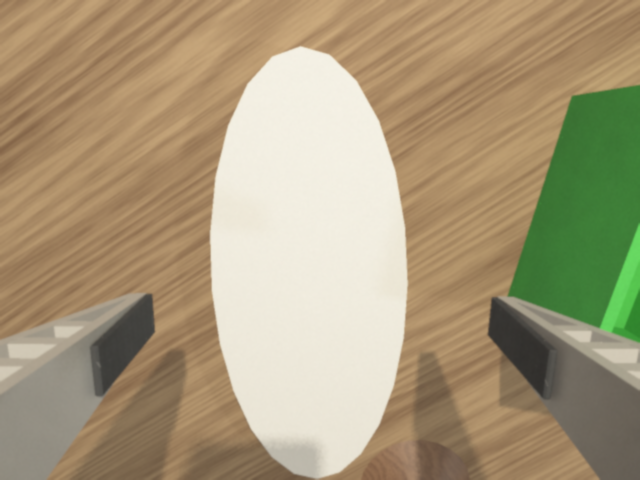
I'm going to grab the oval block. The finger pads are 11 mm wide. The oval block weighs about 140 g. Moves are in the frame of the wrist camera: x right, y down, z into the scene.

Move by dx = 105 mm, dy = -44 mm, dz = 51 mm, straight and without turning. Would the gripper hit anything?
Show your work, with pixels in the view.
Path of the gripper's tip: (322, 314) to (588, 181)
Height above the table: 69 mm to 11 mm
After 39 mm, a finger hits the tray at (613, 292).
Answer: Yes

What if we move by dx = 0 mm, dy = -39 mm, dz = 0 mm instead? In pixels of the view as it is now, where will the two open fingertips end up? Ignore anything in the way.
(154, 172) and (488, 177)
